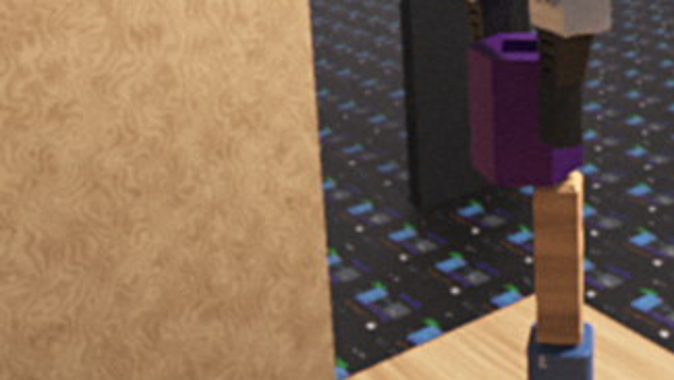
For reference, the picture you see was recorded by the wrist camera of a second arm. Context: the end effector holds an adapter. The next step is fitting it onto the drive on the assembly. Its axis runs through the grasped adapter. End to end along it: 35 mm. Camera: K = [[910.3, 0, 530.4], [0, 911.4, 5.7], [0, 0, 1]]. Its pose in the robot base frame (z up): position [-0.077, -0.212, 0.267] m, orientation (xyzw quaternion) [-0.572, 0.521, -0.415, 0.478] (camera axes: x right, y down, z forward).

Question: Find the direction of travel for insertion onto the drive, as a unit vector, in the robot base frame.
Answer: [0.00, 0.00, -1.00]
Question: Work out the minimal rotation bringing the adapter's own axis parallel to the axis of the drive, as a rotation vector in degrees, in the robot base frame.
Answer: [-1, 2, 0]
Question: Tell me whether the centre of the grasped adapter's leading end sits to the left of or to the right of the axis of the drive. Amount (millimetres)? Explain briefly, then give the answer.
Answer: Lower end at (526, 166), drive at (557, 177)
Gap along the axis ≈ 2.9 mm
Pushed straight on, it lands at (527, 176)
Its miss has a component of 30.5 px to the left
Scale that way ≈ 3.58 px/mm
Offset = 30.5 / 3.58 = 8.5 mm
So: 8.5 mm left
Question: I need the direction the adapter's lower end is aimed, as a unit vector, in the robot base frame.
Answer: [0.03, 0.01, -1.00]
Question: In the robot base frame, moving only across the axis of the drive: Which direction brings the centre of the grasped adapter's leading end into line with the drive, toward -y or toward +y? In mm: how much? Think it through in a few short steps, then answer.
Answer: Move to the right ≈ 8.5 mm, along [0.11, -0.99, 0.00]
Move further from the camera ≈ -1.1 mm, along [0.99, 0.11, 0.00]
y: 8.5 × -0.99 + -1.1 × 0.11 = -8.5 mm
So: 8.5 mm -y
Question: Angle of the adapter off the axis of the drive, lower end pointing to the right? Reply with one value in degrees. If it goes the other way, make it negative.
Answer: 0
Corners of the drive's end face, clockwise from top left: (540, 169), (577, 170), (575, 185), (536, 184)
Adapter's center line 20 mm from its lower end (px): (525, 98)
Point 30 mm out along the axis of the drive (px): (555, 73)
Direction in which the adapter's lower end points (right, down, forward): [0.02, 0.97, 0.23]
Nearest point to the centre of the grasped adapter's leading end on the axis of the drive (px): (557, 167)
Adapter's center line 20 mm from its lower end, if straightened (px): (525, 97)
